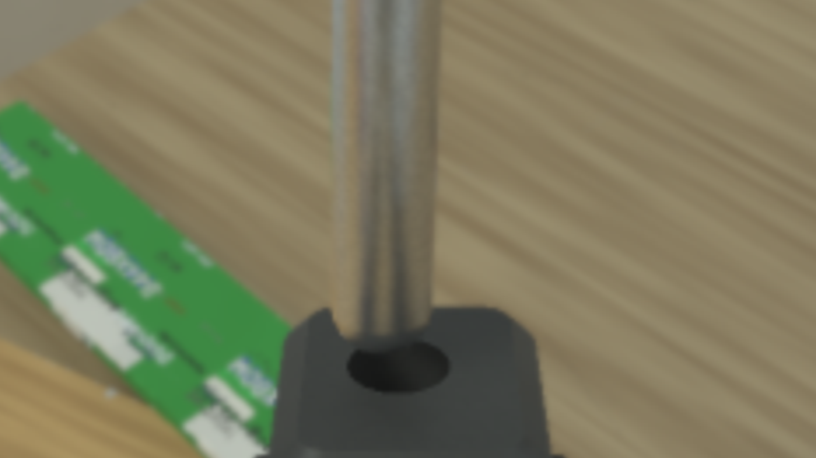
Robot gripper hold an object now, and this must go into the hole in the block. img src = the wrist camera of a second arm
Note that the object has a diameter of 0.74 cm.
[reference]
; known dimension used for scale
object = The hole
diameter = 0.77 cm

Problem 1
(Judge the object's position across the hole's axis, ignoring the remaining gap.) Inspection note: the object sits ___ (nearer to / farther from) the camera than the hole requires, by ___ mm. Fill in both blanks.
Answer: Nearer to, 0.8 mm
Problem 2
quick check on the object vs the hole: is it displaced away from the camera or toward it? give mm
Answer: toward the camera, 0.8 mm
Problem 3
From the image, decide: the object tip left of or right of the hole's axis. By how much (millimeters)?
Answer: Left, 1.3 mm
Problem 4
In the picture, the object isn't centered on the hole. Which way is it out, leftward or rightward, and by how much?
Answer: Leftward, 1.3 mm
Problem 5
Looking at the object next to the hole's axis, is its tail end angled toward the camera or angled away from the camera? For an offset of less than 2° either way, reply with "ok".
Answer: ok
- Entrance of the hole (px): (398, 365)
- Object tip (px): (381, 346)
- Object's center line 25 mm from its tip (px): (387, 25)
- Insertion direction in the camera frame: [0.00, 0.93, 0.37]
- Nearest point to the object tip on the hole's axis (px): (398, 340)
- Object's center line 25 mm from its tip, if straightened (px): (378, 23)
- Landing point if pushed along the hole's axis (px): (381, 371)
